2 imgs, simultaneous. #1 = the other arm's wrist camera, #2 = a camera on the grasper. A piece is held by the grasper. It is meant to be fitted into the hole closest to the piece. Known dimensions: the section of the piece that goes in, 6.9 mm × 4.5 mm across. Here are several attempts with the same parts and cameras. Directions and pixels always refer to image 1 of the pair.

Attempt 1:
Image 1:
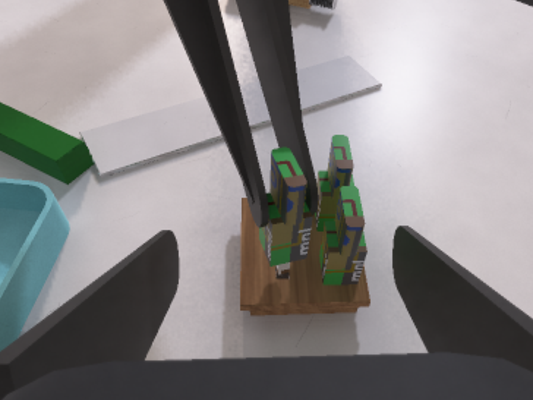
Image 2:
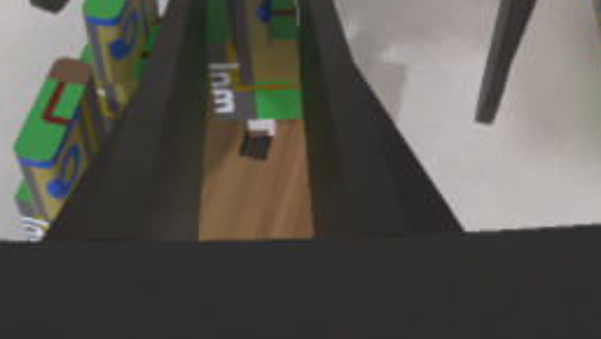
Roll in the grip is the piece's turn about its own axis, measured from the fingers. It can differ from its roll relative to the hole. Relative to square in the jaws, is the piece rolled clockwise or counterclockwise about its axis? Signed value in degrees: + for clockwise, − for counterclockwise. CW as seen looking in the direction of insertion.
0

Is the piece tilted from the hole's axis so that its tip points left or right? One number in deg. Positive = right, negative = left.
-1

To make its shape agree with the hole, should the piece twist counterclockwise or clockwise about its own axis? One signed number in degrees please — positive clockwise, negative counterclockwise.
15
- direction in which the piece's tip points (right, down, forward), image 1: [-0.08, 0.64, 0.76]

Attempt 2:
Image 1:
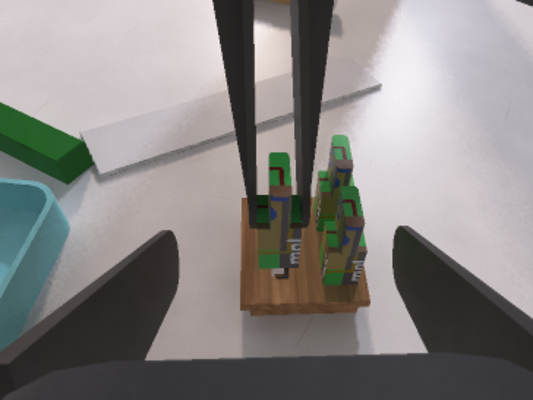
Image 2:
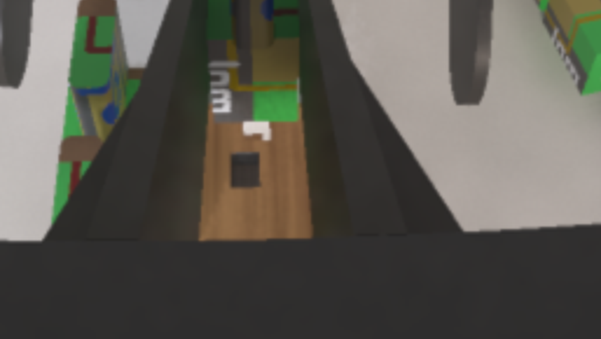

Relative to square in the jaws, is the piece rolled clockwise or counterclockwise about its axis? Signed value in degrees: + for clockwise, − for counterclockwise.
0

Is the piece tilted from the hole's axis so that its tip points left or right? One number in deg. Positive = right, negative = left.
0

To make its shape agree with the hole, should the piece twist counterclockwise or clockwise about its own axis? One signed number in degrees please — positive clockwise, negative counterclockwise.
0
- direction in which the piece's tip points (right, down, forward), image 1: [-0.06, 0.59, 0.81]

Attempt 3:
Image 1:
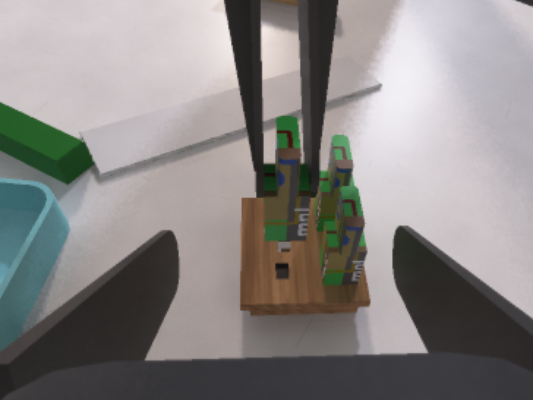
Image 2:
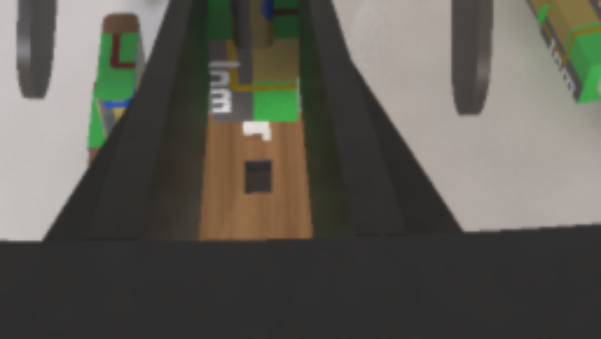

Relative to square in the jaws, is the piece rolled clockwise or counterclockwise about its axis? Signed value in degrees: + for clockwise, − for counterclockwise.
0

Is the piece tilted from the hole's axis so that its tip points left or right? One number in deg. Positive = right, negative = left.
0

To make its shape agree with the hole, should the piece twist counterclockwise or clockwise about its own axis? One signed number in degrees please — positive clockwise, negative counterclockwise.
0
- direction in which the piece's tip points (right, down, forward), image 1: [-0.06, 0.59, 0.81]
